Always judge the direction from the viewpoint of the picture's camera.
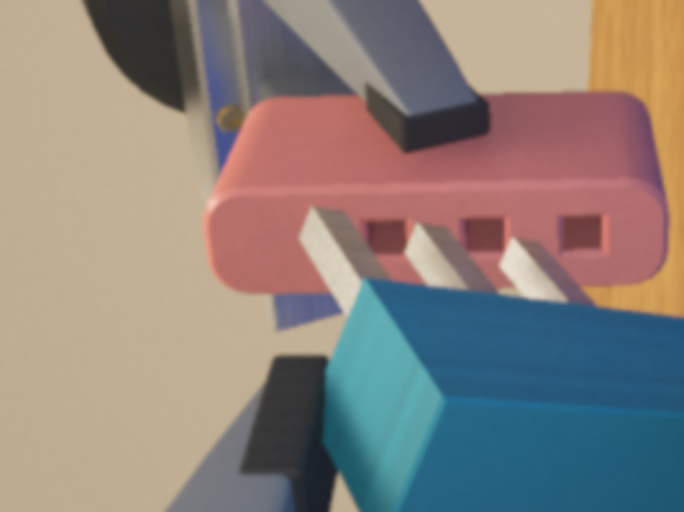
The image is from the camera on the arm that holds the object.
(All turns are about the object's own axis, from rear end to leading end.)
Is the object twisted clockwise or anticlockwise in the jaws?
clockwise
